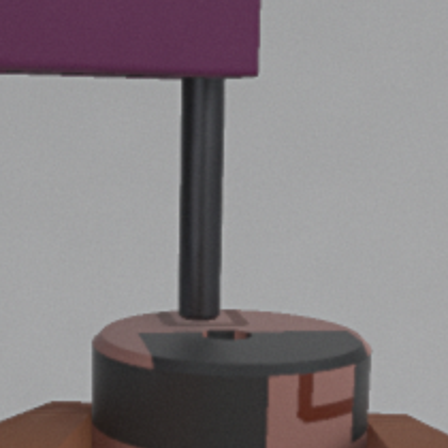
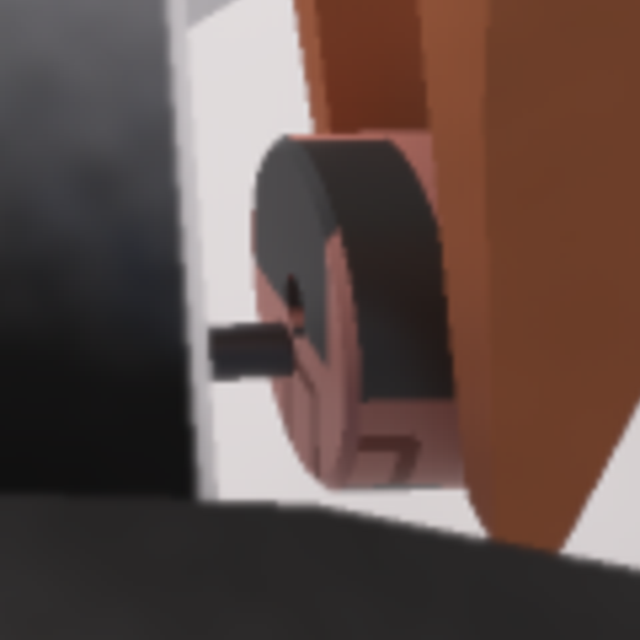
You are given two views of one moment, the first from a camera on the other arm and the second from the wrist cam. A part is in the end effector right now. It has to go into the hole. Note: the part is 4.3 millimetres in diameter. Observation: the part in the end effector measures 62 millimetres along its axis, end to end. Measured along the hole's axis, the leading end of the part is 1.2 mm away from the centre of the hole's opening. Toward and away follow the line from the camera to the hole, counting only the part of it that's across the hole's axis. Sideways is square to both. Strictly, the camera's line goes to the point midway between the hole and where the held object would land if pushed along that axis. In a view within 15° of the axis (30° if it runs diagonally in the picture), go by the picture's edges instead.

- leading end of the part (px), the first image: [199, 318]
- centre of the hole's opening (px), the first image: [226, 334]
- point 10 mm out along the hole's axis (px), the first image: [229, 235]
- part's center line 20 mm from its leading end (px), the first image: [202, 118]
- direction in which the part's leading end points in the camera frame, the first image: [-0.03, 0.98, 0.20]
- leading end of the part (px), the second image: [290, 348]
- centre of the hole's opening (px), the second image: [294, 307]
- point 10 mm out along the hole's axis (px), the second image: [178, 310]
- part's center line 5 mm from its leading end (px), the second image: [230, 352]
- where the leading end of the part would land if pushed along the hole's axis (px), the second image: [304, 348]
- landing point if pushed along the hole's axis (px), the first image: [198, 329]
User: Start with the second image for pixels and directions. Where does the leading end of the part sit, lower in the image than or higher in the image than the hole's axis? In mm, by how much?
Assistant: lower, 3 mm
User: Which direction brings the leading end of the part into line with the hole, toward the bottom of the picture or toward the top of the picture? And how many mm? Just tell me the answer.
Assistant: up, 3 mm
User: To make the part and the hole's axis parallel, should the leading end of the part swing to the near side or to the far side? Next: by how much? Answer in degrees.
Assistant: far side, 1 degree
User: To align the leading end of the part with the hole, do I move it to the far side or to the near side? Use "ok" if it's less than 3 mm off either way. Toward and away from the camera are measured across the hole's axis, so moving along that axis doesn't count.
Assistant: ok
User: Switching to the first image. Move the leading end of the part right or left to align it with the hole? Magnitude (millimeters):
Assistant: right, 3 mm
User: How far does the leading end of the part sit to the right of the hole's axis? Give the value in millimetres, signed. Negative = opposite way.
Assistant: -3
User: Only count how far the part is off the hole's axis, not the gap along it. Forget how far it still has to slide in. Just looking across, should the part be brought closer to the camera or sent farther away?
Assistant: closer
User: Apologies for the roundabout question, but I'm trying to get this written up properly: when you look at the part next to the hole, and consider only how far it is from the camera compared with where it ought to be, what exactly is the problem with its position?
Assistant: It's too far from the camera
